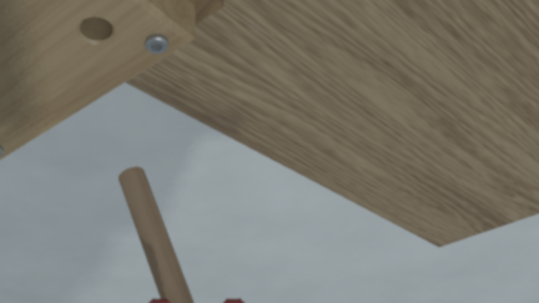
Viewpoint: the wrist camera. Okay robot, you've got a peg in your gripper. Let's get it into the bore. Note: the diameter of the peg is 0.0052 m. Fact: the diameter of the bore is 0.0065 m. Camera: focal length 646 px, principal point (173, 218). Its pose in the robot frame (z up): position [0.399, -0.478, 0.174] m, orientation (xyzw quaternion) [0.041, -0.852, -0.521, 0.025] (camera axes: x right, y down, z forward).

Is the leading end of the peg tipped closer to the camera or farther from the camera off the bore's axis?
Farther

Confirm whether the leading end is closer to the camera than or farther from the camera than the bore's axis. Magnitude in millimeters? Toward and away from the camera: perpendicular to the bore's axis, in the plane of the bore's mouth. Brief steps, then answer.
Leading end at (131, 175), bore at (96, 31)
Gap along the axis ≈ 27.4 mm
Pushed straight in, it lands at (135, 62)
Its miss has a component of 28.4 px farther from the camera
Scale that way ≈ 3.39 px/mm
Offset = 28.4 / 3.39 = 8.4 mm
Answer: Farther, 8.4 mm

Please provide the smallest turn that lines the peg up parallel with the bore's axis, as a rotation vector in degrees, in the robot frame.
[-3, 18, 0]

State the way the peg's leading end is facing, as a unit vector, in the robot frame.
[0.32, 0.06, -0.95]

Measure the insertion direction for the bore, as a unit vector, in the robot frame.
[0.00, 0.00, -1.00]

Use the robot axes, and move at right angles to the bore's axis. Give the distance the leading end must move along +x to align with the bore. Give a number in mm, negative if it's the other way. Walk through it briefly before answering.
Move right ≈ -8.2 mm, along [-1.00, 0.02, 0.00]
Move farther from the camera ≈ -8.4 mm, along [0.02, 1.00, 0.00]
x: -8.2 × -1.0 + -8.4 × 0.02 = 8.0 mm
Answer: 8.0

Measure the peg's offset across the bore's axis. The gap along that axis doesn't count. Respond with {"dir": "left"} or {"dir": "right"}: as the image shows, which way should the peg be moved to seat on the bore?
{"dir": "left"}

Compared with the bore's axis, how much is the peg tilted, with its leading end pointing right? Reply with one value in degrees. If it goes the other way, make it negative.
-18

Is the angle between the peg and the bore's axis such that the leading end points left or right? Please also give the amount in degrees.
Left, 18 degrees

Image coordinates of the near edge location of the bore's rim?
(96, 19)

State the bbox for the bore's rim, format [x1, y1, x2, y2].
[79, 19, 112, 42]

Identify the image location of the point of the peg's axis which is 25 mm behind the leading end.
(173, 290)

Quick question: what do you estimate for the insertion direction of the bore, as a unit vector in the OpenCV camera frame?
[0.00, -0.89, 0.46]

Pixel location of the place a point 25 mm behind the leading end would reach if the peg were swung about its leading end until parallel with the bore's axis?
(127, 299)

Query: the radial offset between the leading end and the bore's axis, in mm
11.7 mm

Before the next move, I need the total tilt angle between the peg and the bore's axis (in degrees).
19 degrees
